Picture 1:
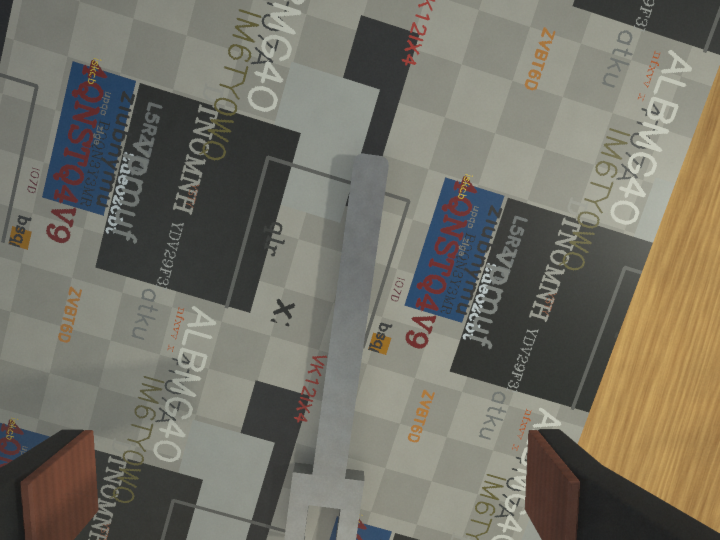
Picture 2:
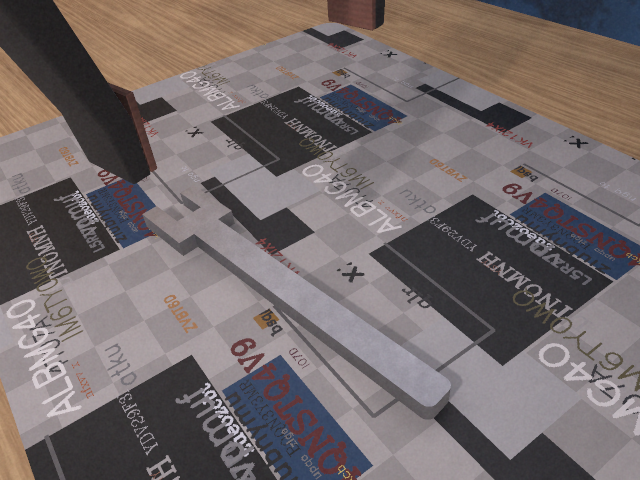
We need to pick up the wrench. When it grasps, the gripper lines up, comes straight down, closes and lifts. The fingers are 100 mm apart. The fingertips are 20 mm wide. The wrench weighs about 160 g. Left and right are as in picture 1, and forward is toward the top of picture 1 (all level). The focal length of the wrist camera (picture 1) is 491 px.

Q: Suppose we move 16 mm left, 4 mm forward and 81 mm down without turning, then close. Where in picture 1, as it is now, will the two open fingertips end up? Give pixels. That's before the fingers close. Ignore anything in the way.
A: (164, 352) and (416, 352)

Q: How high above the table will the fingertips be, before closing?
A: 13 mm

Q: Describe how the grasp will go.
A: The fingers miss it, and close on air.

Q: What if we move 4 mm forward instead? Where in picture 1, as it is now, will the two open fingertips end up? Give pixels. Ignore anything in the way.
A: (95, 453) and (526, 452)

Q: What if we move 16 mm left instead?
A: (29, 470) and (459, 469)

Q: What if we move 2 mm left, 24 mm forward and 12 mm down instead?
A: (110, 355) and (507, 355)

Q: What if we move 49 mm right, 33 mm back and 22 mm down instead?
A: (318, 536) and (665, 535)
